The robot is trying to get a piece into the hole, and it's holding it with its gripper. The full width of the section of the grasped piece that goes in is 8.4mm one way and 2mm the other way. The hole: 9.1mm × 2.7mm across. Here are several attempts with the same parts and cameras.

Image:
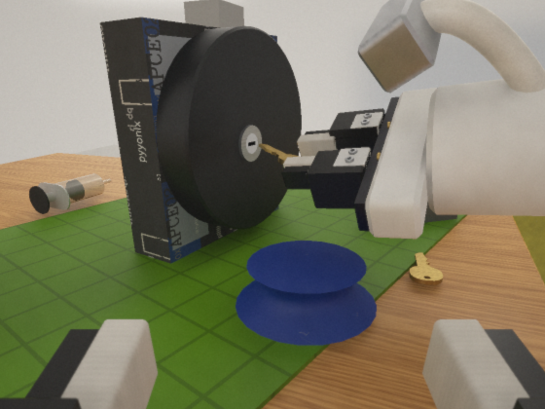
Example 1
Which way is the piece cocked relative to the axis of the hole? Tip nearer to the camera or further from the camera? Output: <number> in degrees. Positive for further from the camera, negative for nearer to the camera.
10
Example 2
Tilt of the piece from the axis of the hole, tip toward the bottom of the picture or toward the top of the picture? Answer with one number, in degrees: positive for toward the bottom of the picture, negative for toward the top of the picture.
-15
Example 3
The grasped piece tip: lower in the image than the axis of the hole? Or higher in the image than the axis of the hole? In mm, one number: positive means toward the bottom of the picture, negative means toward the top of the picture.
0.5
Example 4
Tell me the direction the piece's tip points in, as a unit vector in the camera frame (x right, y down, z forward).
[-0.69, -0.45, 0.57]

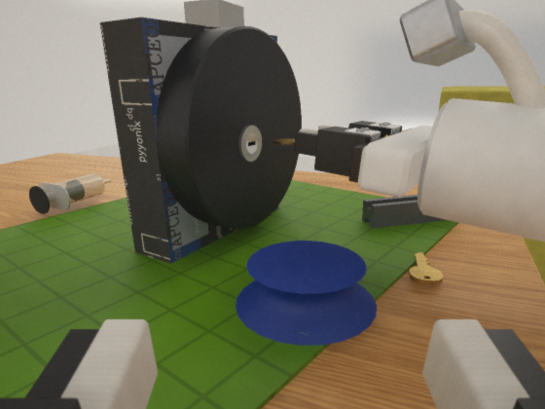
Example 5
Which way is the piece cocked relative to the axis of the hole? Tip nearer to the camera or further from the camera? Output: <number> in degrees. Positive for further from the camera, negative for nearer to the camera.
9
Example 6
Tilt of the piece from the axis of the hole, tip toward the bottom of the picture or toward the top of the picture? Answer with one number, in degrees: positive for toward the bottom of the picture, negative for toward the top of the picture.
3
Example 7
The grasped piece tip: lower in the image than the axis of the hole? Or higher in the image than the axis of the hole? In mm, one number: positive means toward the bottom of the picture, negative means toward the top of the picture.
-2.7
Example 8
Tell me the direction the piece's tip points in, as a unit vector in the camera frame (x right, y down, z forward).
[-0.76, -0.14, 0.64]

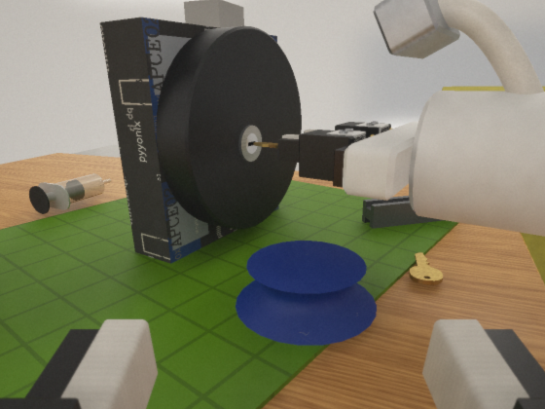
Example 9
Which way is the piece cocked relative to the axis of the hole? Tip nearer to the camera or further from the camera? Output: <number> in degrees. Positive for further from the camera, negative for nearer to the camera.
0
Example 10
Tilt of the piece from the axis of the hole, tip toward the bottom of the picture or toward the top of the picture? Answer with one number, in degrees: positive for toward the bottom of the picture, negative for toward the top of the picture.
0
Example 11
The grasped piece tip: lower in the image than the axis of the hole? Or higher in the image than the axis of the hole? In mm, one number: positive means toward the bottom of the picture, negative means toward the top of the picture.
0.0
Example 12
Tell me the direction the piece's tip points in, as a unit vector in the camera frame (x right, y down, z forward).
[-0.85, -0.18, 0.50]

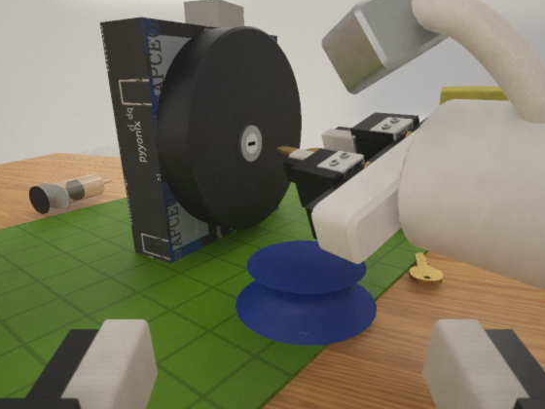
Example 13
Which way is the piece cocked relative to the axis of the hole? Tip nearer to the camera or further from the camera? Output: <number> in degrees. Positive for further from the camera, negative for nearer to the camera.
18
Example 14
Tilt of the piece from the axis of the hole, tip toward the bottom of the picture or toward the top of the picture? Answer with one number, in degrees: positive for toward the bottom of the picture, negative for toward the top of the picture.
-4
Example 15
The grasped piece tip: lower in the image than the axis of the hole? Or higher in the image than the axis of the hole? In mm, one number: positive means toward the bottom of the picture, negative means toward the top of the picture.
2.1
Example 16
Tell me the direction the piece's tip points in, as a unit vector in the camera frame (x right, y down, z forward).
[-0.63, -0.27, 0.73]
